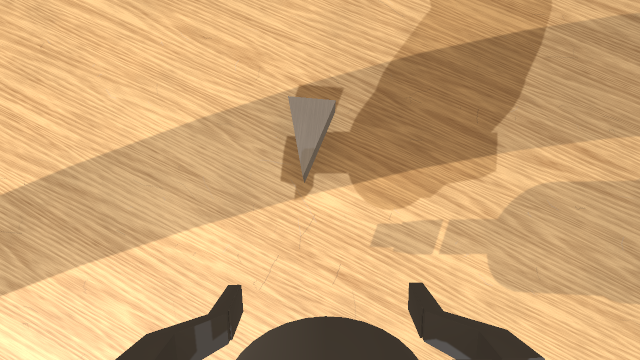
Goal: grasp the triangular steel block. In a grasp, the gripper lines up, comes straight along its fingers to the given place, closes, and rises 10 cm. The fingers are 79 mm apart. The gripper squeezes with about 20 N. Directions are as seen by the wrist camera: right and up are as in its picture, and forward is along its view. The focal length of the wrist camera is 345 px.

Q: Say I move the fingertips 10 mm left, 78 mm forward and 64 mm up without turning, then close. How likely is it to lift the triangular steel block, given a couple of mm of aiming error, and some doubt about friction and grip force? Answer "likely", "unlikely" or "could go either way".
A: could go either way
